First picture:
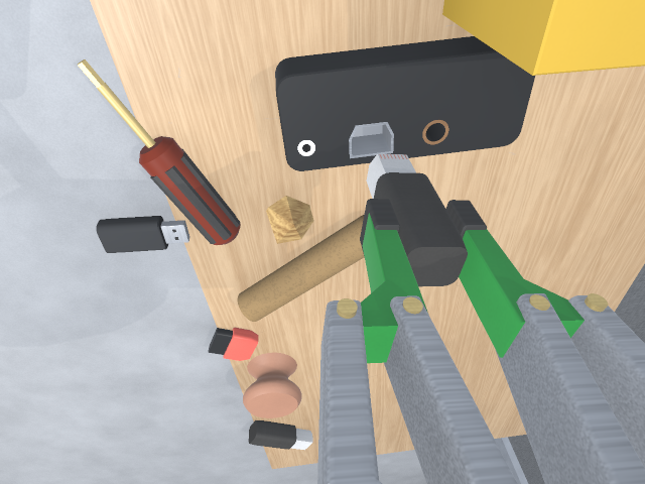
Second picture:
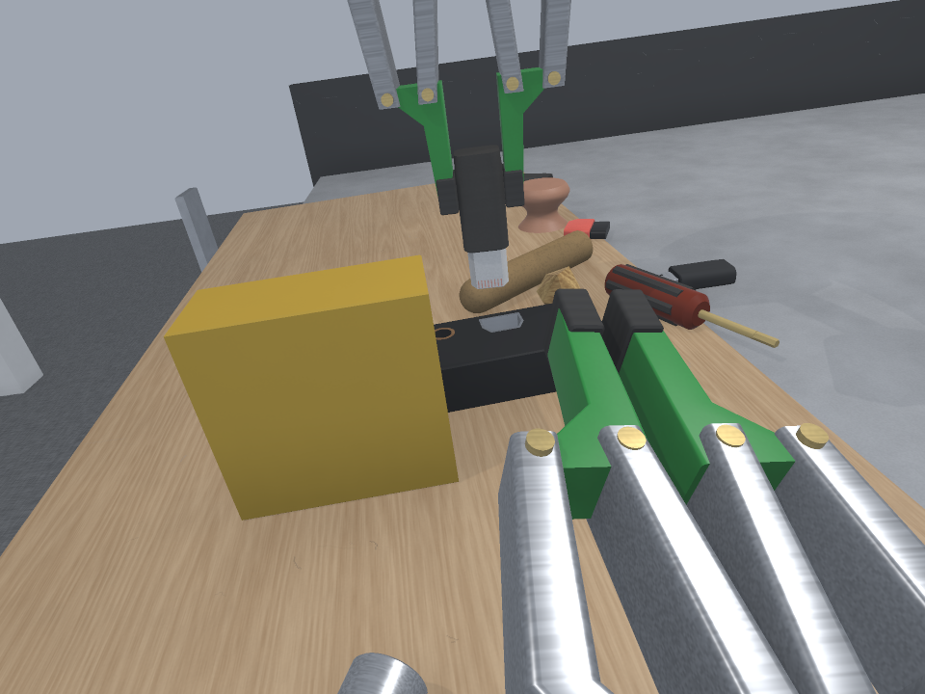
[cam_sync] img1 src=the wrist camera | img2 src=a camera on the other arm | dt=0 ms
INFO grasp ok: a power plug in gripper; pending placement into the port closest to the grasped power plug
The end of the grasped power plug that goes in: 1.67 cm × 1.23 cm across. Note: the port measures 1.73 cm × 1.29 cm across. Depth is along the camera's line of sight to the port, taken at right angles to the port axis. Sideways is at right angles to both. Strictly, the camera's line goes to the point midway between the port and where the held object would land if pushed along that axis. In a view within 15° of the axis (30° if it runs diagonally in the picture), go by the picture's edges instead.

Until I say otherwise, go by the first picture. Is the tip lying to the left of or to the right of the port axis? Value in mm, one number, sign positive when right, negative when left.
2.1
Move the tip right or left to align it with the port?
left
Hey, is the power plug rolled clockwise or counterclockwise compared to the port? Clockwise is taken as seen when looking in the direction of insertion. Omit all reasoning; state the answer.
clockwise
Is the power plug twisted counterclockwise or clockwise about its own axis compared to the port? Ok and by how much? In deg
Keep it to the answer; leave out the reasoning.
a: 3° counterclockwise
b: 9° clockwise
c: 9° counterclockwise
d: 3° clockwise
b
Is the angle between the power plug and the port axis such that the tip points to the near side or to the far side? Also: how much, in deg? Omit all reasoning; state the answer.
0°
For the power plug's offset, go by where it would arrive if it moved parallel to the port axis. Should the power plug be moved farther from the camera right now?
No
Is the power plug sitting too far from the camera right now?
Yes
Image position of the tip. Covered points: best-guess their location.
[389, 167]
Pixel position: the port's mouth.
[371, 140]
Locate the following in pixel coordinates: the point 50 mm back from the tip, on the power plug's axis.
[426, 251]
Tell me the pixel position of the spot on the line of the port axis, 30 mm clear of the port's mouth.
[386, 176]
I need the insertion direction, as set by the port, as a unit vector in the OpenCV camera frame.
[-0.10, -0.65, 0.76]
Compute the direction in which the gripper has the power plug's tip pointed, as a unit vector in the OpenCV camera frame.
[-0.10, -0.65, 0.76]
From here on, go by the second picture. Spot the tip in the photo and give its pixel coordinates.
[490, 282]
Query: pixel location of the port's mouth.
[502, 322]
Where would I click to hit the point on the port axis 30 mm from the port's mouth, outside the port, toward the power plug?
[496, 261]
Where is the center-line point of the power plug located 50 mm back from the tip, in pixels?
[478, 169]
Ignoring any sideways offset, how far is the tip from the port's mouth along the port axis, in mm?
19.6 mm
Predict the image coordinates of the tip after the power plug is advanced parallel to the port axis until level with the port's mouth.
[494, 321]
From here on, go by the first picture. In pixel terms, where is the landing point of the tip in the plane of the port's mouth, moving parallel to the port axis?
[378, 144]
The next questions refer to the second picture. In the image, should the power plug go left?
No
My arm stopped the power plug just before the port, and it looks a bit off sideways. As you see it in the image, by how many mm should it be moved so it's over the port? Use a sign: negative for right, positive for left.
-3.7 mm
